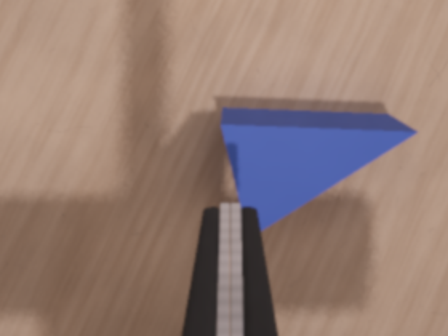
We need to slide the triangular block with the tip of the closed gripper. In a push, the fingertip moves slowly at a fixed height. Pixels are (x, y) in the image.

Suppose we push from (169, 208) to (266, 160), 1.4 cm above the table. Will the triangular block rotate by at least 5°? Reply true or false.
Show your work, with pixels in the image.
In the image, it goes mostly right.
The center of mass is at (290, 151).
The push's line passes through the center of mass.
Pushing right, through the center of mass, slides it with almost no turn.
Answer: false
